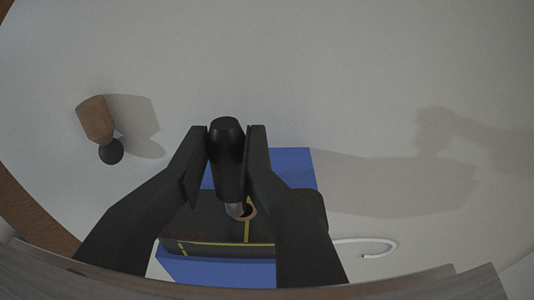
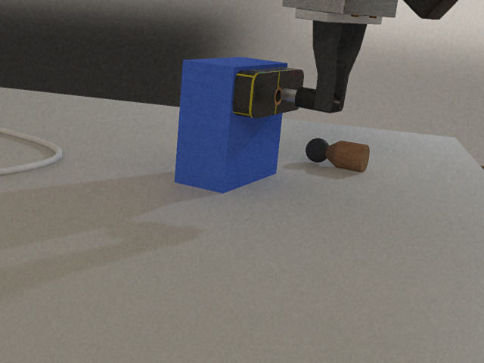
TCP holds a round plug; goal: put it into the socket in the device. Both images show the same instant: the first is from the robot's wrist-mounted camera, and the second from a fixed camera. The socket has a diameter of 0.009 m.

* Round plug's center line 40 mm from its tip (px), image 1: (226, 137)
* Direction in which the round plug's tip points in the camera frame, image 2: [-0.87, -0.22, 0.45]
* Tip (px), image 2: (281, 93)
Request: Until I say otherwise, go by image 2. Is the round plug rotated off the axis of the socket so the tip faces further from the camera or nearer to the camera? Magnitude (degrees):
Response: Further, 1°
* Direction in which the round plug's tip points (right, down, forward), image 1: [0.00, 0.80, 0.60]
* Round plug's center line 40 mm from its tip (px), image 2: (333, 103)
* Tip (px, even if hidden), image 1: (235, 211)
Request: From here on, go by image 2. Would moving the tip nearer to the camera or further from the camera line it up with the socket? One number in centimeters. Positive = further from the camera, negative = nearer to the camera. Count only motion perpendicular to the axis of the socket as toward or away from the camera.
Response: -0.30
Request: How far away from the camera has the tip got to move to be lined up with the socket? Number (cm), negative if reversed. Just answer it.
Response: -0.30
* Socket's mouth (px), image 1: (243, 209)
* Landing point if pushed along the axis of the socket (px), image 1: (236, 212)
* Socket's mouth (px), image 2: (278, 96)
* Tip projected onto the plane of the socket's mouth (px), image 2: (280, 93)
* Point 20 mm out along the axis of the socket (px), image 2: (304, 100)
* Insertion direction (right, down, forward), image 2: [-0.88, -0.19, 0.44]
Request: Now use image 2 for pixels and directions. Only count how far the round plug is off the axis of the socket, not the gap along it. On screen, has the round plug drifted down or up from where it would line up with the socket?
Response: Up
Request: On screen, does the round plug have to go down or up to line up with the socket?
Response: Down
